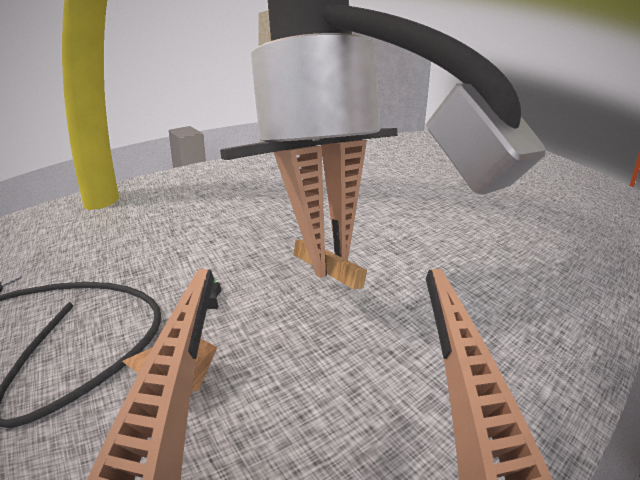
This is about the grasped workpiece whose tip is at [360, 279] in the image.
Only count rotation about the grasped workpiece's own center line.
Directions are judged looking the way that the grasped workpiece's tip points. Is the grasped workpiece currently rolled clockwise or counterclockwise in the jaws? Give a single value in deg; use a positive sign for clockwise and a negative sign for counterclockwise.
-17
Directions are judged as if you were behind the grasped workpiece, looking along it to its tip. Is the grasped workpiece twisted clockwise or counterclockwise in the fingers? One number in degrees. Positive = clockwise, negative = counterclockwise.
-17
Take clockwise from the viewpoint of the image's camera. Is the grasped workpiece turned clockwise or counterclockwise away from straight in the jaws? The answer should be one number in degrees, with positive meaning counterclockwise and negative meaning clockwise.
-17
